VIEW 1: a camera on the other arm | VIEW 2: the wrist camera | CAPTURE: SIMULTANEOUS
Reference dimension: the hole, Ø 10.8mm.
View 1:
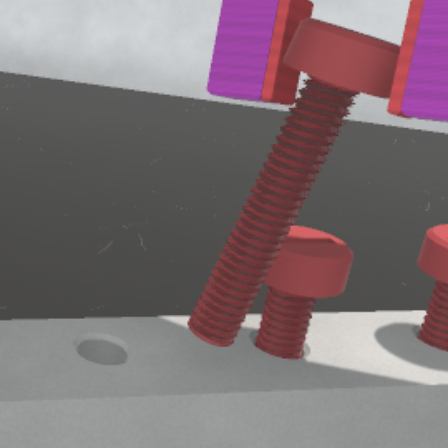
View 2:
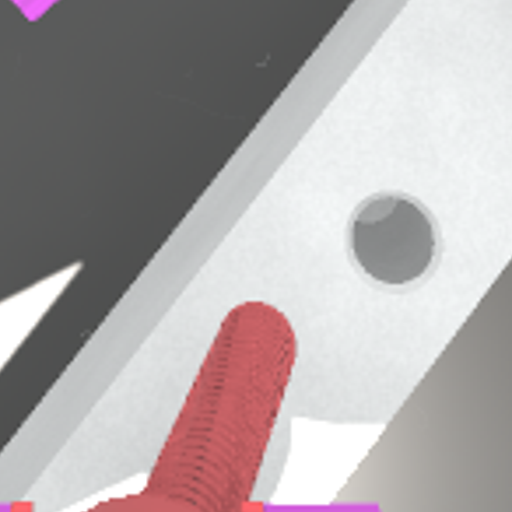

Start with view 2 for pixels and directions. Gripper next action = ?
Swing the gripped workpiece's tail end 10.5° right and 6.9° up in the image, pivoting on its tip. Shift the gripped workpiece 18.2 mm right and 10.3 mm up in the image. Then guide it straight in.
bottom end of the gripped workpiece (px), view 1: (209, 333)
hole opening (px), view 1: (102, 348)
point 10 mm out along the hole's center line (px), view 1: (108, 307)
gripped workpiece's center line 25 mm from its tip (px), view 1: (261, 228)
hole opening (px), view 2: (393, 241)
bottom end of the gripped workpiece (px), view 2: (258, 339)
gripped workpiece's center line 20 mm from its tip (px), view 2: (229, 414)
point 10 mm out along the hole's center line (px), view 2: (402, 260)
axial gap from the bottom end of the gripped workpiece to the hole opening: 7.6 mm
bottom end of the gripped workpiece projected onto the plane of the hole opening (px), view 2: (257, 322)
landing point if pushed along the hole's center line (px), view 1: (202, 364)
